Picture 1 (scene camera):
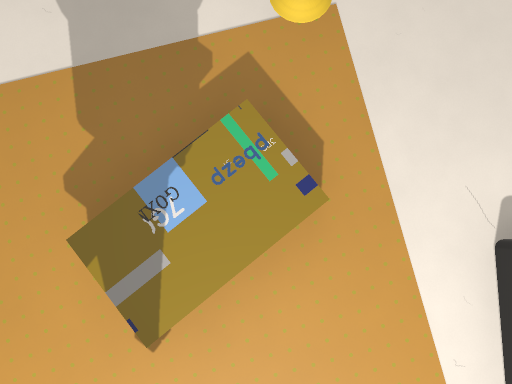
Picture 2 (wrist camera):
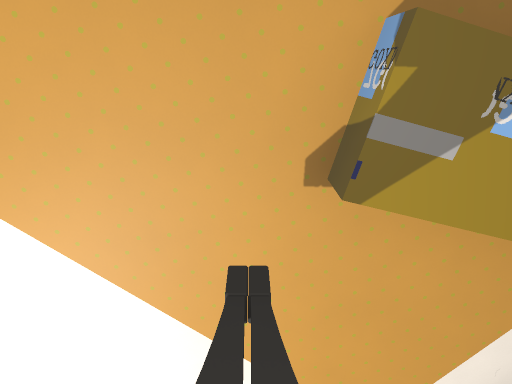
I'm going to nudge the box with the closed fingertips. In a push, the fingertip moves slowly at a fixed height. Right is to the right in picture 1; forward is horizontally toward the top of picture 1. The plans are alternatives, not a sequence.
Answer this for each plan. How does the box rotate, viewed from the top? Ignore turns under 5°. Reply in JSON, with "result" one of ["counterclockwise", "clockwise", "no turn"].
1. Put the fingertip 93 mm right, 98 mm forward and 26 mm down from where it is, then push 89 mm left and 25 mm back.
{"result": "clockwise"}
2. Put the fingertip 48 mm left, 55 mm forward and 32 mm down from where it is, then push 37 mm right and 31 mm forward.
{"result": "no turn"}
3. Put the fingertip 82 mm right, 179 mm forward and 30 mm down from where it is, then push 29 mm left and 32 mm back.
{"result": "no turn"}
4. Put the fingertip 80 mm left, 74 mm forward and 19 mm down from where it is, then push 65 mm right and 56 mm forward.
{"result": "clockwise"}
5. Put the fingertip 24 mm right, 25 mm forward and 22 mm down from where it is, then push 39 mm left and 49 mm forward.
{"result": "clockwise"}
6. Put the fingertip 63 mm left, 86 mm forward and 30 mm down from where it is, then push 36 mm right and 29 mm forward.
{"result": "clockwise"}
